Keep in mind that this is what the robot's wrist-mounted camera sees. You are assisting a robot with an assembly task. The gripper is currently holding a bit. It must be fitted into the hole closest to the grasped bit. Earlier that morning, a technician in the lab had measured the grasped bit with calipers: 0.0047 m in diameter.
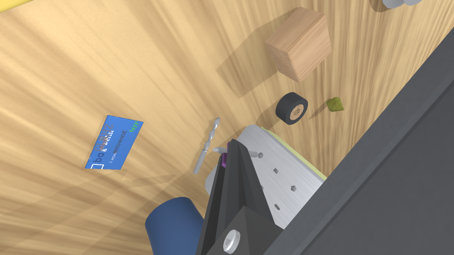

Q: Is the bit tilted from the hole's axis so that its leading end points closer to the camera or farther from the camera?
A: Farther

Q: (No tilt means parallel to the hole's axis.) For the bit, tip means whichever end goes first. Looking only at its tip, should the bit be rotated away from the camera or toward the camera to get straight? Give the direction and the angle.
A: Toward the camera, 9°

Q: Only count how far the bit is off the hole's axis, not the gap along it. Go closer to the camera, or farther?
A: Farther.

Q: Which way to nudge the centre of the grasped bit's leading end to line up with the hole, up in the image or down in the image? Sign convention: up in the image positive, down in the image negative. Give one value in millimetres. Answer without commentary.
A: 1

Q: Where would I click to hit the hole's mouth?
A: (260, 155)

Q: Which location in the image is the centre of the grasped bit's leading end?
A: (255, 154)

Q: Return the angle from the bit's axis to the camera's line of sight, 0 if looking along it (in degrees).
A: 24°

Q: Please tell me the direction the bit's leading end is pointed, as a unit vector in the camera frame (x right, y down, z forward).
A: [0.51, 0.15, 0.85]

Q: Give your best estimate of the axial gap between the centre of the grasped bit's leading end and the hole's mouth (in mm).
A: 13 mm

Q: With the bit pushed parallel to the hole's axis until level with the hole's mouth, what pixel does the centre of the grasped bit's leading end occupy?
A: (262, 157)

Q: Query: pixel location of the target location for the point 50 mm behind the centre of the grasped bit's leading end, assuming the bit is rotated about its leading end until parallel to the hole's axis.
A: (218, 140)

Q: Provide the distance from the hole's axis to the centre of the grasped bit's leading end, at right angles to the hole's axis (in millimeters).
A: 3 mm
